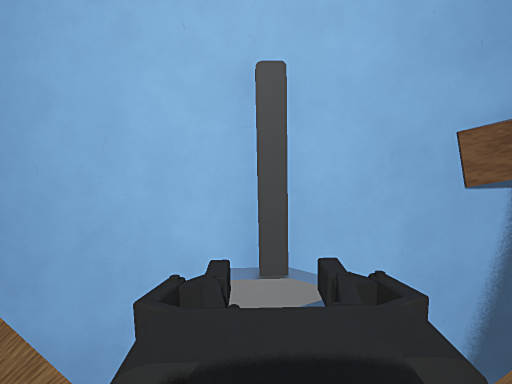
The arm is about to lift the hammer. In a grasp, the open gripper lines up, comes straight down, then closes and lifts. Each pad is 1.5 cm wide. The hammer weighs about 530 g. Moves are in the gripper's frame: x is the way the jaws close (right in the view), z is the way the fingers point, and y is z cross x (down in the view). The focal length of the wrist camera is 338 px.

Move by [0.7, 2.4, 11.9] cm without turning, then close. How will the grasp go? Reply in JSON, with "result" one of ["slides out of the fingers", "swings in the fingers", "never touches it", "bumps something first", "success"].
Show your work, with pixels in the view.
Open fingertips: [248, 249] and [299, 248]
Their height above the table: 1.1 cm
Way in: clear.
The fingers overlap it by 0.9 cm from their tips.
Width at the pads: 2.3 cm
Once gripped, the pads press on it head-on.
Weight: about 530 g
Center of mass: [269, 276], 2.5 cm horizontally from the middle of where it's gripped
The pads can hold that.
Answer: {"result": "success"}

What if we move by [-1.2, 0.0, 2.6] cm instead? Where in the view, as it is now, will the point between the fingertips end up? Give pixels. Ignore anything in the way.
[250, 258]

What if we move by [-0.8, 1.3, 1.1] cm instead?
[258, 291]
